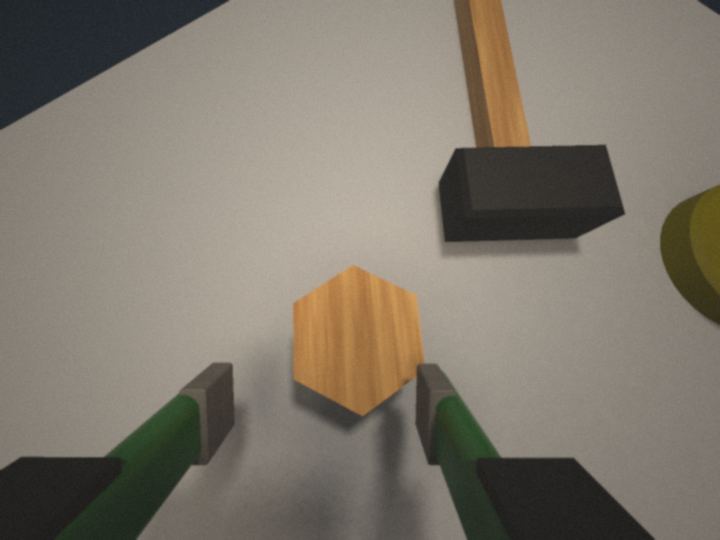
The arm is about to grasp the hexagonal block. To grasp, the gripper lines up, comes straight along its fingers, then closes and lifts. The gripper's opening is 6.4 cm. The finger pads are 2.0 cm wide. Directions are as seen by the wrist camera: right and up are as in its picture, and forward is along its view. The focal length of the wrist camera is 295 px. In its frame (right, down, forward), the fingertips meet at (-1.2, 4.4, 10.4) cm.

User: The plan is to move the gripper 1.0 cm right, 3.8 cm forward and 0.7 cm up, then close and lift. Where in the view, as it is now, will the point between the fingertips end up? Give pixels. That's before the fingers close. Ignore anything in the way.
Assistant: (355, 346)

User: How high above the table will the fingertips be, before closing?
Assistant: 2.4 cm

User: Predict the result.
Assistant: It's held firmly, and lifts cleanly.
